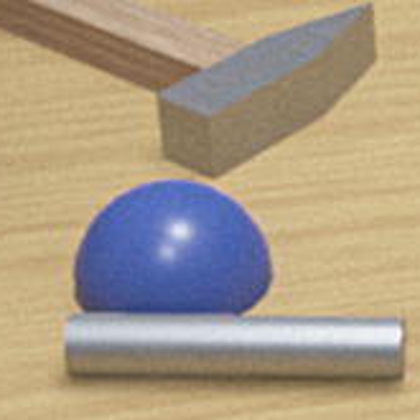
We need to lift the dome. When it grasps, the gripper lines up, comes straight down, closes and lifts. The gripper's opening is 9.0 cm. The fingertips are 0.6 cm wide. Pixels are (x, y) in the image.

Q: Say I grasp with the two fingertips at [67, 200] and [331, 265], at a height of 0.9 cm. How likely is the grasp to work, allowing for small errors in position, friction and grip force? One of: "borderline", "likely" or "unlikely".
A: borderline
